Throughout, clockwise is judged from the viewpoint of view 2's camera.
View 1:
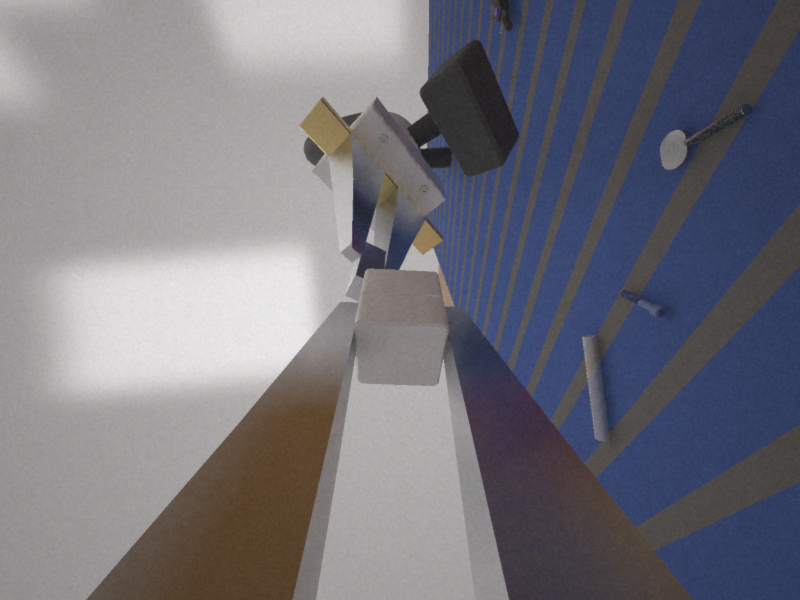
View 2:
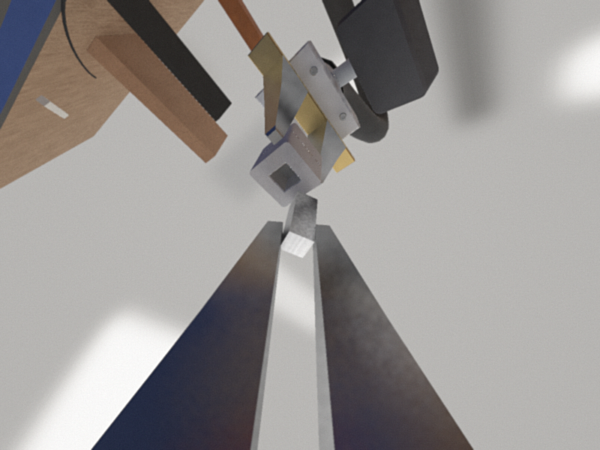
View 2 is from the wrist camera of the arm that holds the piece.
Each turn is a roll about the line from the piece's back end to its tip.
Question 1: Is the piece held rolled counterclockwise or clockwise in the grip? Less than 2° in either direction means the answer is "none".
clockwise
